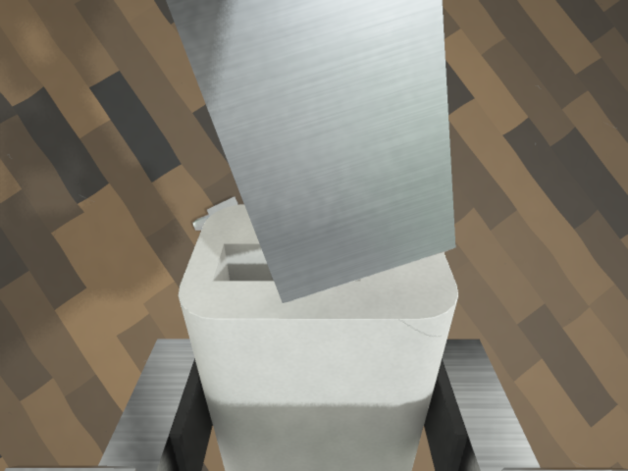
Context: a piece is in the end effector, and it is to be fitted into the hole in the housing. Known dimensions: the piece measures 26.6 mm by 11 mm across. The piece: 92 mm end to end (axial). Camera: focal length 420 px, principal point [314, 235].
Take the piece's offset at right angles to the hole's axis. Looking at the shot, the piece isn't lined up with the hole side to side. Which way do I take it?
Left

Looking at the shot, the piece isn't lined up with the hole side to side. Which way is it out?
Right

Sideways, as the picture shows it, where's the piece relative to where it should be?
Too far right

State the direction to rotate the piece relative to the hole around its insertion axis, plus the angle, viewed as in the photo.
clockwise, 12°

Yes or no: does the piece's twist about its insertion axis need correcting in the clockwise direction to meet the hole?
Yes

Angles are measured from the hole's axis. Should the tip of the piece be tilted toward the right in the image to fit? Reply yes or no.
no

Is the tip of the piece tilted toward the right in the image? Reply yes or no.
yes

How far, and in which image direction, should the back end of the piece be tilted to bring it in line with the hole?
13° to the right

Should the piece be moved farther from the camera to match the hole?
Yes

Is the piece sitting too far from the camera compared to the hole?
No
